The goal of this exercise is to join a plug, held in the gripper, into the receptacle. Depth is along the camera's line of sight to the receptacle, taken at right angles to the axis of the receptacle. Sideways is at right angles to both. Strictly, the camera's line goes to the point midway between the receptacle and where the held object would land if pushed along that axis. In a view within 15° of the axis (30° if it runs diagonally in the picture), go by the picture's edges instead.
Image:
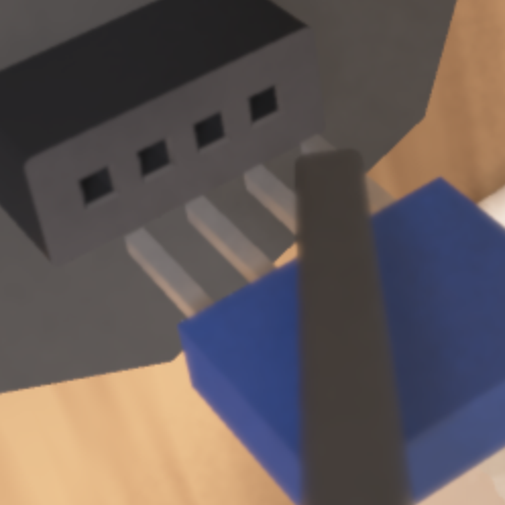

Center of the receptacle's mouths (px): [184, 145]
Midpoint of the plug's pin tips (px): [224, 192]
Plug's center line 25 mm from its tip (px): [443, 398]
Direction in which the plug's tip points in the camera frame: [-0.53, -0.52, 0.67]
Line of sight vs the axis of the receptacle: 42°
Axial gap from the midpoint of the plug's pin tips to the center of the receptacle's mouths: 8.0 mm
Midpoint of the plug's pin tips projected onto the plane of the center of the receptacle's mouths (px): [169, 143]
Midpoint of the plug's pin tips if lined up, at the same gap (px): [240, 194]
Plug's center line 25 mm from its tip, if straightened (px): [442, 382]
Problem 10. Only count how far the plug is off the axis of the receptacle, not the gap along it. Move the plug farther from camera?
Yes
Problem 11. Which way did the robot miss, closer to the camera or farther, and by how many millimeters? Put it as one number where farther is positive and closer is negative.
-1.3 mm
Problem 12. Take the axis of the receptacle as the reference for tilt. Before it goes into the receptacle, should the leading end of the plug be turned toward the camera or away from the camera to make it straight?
away
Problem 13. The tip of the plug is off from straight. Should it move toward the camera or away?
away
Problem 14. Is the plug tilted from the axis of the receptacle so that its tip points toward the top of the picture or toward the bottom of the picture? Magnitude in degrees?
Up, 2°
